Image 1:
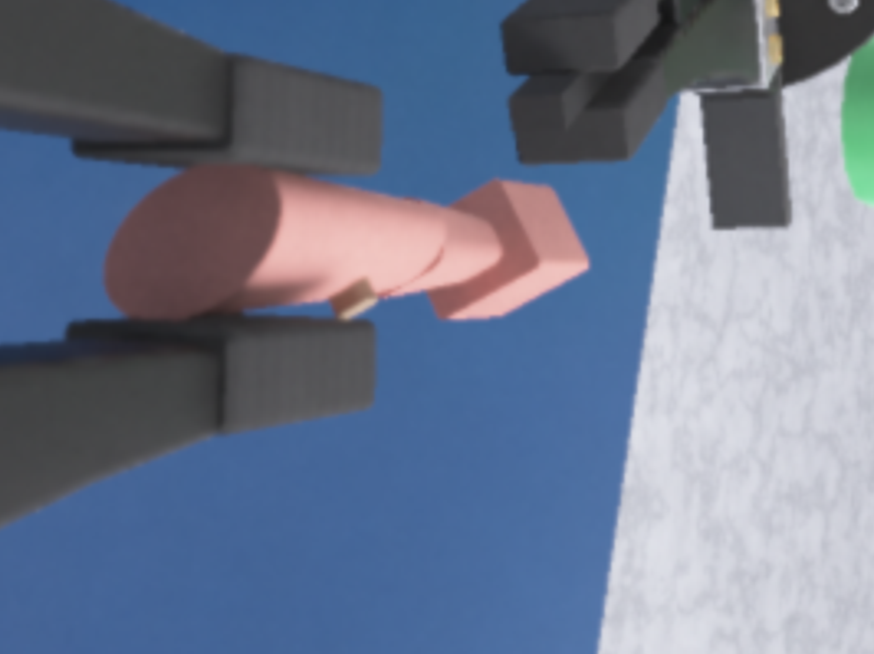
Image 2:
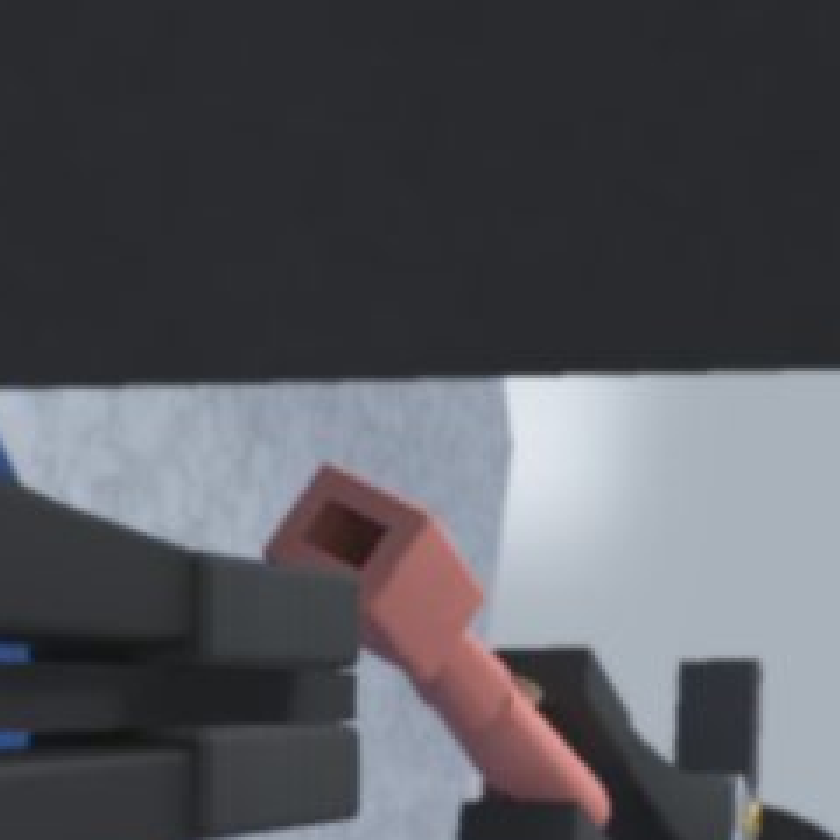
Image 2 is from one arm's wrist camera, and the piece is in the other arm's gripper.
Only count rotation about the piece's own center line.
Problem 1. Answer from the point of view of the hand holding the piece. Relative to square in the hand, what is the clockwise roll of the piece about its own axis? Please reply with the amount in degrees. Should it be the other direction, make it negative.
-29
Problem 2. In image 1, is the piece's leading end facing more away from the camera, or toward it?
away
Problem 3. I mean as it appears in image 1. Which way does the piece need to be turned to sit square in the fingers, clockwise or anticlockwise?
clockwise
